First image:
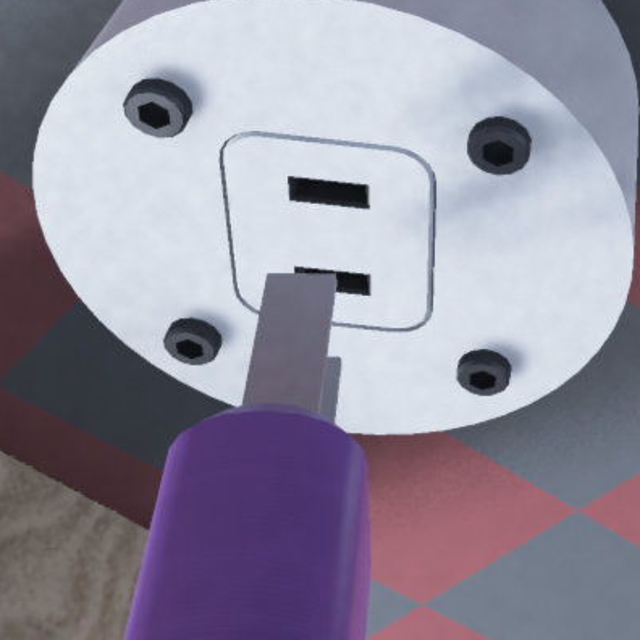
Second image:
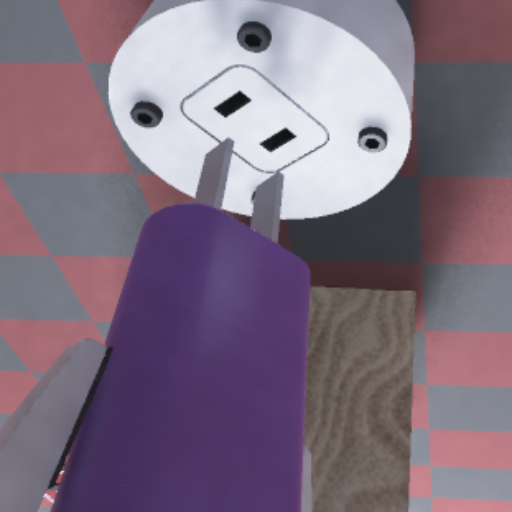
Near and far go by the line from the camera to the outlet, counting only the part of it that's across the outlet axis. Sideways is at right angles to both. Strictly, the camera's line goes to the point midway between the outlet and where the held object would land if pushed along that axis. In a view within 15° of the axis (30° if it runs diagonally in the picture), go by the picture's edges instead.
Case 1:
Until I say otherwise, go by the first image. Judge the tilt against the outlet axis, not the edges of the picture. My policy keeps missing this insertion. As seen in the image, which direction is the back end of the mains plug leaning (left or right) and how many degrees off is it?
Right, 8 degrees
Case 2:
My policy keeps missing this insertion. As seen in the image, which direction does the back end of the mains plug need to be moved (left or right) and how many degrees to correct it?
Left, 8 degrees
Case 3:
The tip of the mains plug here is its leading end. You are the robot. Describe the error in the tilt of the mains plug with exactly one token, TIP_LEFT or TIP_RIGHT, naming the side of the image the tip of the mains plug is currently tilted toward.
TIP_LEFT
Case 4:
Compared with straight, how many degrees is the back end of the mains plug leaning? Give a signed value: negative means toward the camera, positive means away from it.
+2°
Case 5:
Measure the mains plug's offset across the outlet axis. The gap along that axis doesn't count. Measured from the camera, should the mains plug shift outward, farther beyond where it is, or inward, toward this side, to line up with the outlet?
Inward
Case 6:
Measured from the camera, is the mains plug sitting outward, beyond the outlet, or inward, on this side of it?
Outward
